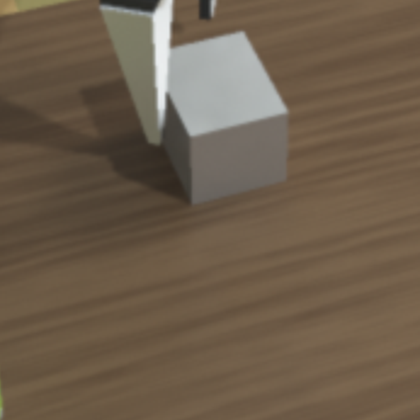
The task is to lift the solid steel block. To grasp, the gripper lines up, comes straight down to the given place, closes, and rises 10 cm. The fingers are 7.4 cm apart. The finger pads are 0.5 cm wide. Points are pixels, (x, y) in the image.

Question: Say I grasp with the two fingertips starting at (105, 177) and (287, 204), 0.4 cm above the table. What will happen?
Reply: It slips out as the fingers close.
